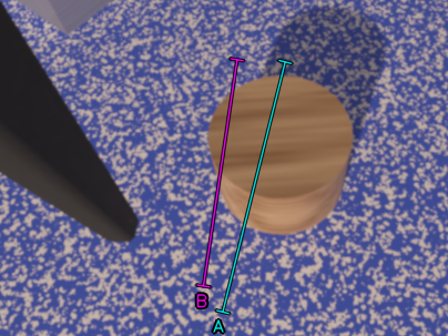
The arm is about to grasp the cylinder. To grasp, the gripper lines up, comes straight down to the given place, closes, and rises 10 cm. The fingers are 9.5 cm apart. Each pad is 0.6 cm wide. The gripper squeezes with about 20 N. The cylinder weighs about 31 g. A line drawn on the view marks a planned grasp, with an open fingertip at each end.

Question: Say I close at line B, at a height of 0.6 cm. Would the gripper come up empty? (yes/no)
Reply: yes
